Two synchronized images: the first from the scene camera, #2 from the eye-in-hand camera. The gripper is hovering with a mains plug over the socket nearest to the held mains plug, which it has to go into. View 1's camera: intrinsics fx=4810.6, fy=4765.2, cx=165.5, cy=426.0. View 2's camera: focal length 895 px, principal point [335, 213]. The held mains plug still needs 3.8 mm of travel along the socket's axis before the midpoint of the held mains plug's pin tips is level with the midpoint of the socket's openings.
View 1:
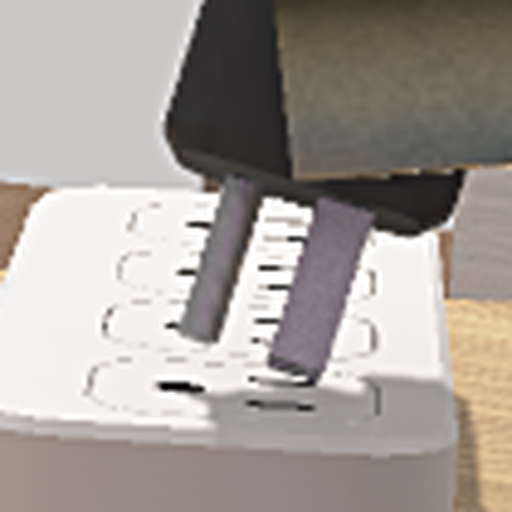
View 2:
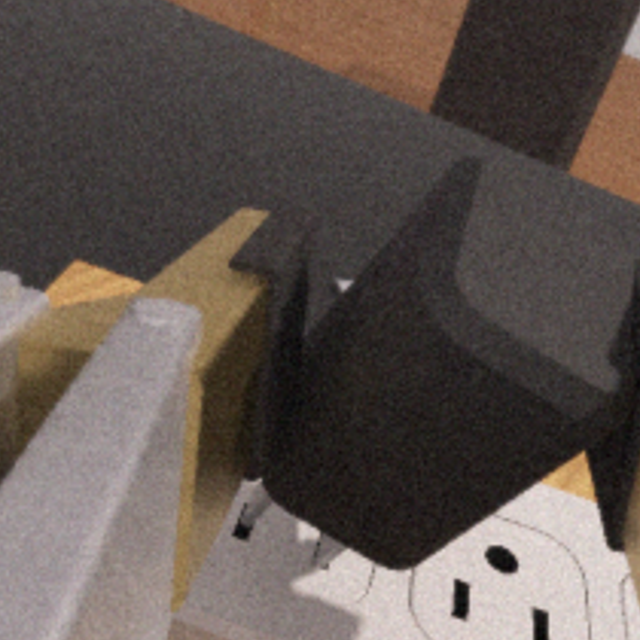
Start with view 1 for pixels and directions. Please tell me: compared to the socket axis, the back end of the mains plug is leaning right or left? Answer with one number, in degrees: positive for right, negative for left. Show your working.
Lower end at [248, 357]
10 mm back along its center line: [276, 270]
If it were straight, that would be at [254, 267]
The difference has a component of 22.1 px right
At about 9.28 px/mm, that's 22.1 / 9.28 = 2.4 mm
Its back end leans asin(2.4 / 10) = 14° that way, so its lower end points left
Answer: 14

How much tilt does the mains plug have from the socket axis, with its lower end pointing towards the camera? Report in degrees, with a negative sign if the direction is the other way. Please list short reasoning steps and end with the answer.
If it were straight, the mains plug would be seen about 79° from end-on
It's seen about 95° from end-on
Its back end leans 95 - 79 = 16° away from the camera, so its lower end points towards the camera
Answer: 16

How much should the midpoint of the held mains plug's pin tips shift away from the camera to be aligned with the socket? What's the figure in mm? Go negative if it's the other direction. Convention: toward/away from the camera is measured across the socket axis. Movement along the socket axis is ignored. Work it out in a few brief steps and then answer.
View 1: lower end at [248, 357], socket at [233, 390]
View 2: lower end at [296, 500], socket at [292, 512]
Let g be the gap along the axis, d the offset away from view 1's camera, and s the offset to the right in view 1
s ≈ 1.4 mm
In view 1 it looks 3.7 mm out along the axis: 0.98 g + 0.21 d = 3.7
In view 2 it looks 0.0 mm across the axis (right is positive): 1.0 d + 0.04 s = 0.0
Solving: g = 3.8 mm, d = -0.1 mm
Answer: 0.1

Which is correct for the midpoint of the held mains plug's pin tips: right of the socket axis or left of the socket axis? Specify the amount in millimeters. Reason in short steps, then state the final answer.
Lower end at [248, 357], socket at [233, 390]
Gap along the axis ≈ 3.8 mm
Pushed straight in, it lands at [246, 391]
Its miss has a component of 12.7 px right
Scale that way ≈ 9.25 px/mm
Offset = 12.7 / 9.25 = 1.4 mm
Answer: 1.4 mm right
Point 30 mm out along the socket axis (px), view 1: [250, 118]
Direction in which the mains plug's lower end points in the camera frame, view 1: [-0.30, 0.95, -0.06]
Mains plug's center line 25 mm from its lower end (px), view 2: [377, 426]
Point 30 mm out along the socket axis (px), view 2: [345, 364]
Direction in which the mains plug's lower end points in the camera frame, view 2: [-0.47, 0.61, 0.63]
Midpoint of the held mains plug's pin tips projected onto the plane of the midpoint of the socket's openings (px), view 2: [290, 518]
